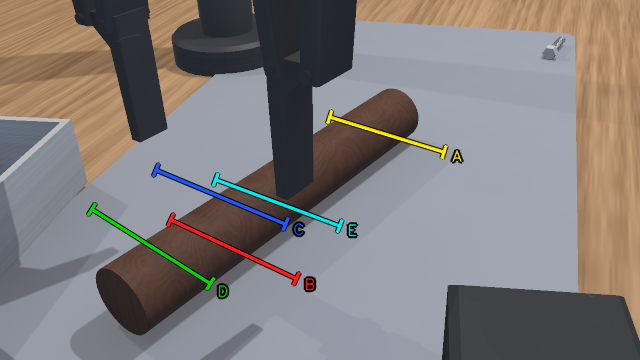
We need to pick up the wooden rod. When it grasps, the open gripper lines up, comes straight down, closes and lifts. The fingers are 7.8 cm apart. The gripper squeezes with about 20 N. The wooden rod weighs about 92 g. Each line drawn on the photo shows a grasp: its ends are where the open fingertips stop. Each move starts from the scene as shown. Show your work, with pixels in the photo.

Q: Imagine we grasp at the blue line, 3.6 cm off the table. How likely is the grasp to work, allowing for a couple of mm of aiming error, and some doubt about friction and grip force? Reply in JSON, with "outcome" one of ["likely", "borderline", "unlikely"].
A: Open fingertips: (155, 170) and (285, 224)
Way in: clear.
Between the pads: nothing. They close 0.5 cm short of it.
Answer: {"outcome": "unlikely"}

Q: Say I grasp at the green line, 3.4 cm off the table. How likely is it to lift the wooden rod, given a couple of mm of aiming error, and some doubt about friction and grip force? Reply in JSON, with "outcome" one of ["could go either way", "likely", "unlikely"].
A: Open fingertips: (91, 209) and (210, 283)
Way in: clear.
Between the pads: nothing. They close 0.3 cm short of it.
Answer: {"outcome": "unlikely"}
